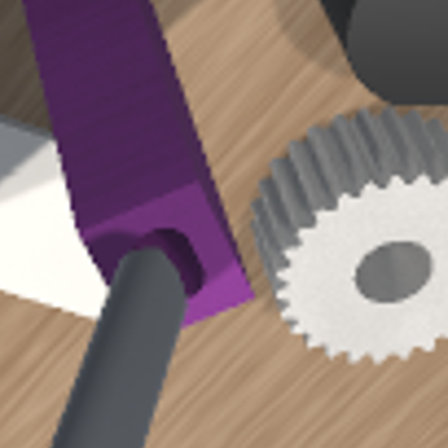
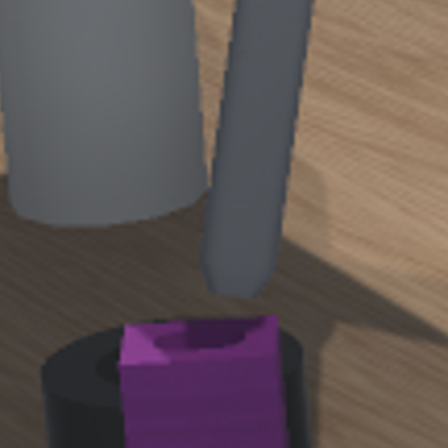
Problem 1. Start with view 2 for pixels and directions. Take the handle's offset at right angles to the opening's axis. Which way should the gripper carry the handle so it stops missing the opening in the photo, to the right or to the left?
It should carry it to the left.
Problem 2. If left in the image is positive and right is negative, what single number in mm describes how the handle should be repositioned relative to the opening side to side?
+4.8 mm
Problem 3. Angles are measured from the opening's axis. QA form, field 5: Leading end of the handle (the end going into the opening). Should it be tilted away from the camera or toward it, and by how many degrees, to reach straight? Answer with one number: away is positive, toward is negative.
17°
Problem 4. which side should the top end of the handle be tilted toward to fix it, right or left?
left
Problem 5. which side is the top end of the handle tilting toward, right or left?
right
